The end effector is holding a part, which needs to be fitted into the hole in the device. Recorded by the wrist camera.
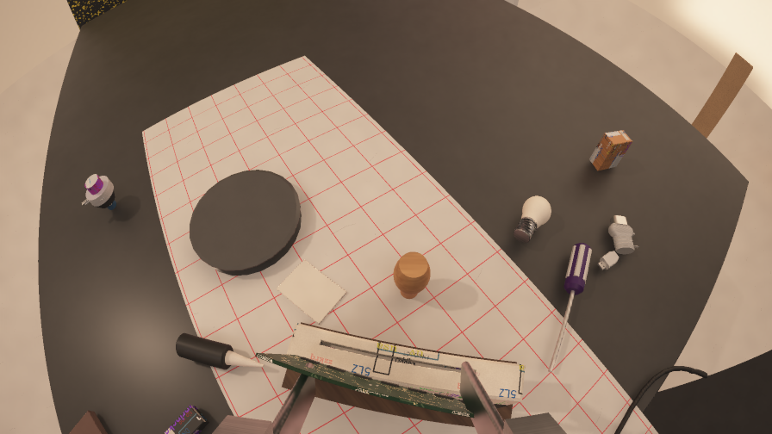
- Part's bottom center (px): (373, 380)
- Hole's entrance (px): (397, 359)
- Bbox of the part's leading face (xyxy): [299, 355, 450, 399]
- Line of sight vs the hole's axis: 11 degrees

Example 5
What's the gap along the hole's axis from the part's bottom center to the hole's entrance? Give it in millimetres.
Hard to tell from nearly end-on: probably 1 to 22 mm. A side view would help.
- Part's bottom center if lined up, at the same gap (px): (397, 357)

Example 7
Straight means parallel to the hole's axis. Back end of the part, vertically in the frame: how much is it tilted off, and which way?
11°, down

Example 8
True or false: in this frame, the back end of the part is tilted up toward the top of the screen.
False

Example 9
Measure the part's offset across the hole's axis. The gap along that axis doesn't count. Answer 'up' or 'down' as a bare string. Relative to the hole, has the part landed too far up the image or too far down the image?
down

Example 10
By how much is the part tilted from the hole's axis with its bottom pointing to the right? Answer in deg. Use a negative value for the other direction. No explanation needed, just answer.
0

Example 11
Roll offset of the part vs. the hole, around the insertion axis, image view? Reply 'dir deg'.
cw 3

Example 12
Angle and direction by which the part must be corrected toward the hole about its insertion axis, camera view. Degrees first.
3° counterclockwise

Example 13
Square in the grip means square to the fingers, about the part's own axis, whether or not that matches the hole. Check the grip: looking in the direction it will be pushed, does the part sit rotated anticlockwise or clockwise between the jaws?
It sits rotated clockwise between the jaws.

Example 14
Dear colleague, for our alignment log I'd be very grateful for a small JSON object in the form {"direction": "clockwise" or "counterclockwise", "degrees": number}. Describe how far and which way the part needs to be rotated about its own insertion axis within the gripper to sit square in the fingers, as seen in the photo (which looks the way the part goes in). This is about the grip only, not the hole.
{"direction": "counterclockwise", "degrees": 16}
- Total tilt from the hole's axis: 11 degrees
